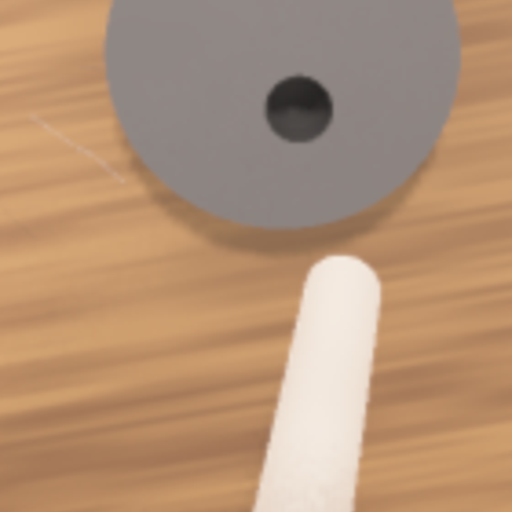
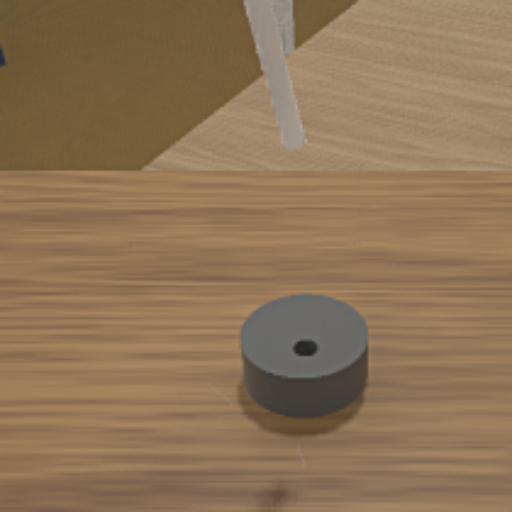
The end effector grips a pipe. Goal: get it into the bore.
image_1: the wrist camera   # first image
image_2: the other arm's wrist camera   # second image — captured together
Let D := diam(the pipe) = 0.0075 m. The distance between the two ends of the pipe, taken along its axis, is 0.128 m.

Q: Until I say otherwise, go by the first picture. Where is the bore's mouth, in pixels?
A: (298, 109)
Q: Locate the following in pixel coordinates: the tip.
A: (342, 291)
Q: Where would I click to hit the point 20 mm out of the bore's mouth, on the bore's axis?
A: (306, 138)
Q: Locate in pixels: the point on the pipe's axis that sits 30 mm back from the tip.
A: (316, 439)
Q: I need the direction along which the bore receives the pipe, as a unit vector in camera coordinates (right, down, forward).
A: [0.04, -0.04, 1.00]
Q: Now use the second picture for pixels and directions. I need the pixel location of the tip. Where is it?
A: (294, 142)
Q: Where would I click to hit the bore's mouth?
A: (305, 348)
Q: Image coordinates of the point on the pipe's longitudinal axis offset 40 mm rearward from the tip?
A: (263, 26)
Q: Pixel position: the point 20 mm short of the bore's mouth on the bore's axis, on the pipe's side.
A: (303, 308)
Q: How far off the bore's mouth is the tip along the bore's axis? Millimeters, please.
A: 90 mm
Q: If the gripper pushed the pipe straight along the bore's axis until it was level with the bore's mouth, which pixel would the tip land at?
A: (304, 349)
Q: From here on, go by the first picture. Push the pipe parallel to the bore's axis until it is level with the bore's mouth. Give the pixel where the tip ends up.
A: (295, 113)
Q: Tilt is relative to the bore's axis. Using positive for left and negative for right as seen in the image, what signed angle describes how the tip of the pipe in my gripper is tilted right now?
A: -9°
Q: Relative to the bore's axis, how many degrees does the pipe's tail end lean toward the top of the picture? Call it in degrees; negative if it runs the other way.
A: -8
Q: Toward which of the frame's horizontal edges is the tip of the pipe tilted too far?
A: Toward the top edge
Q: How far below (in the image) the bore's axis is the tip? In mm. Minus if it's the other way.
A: 1
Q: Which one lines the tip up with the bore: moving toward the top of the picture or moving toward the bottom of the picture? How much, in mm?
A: up, 1 mm
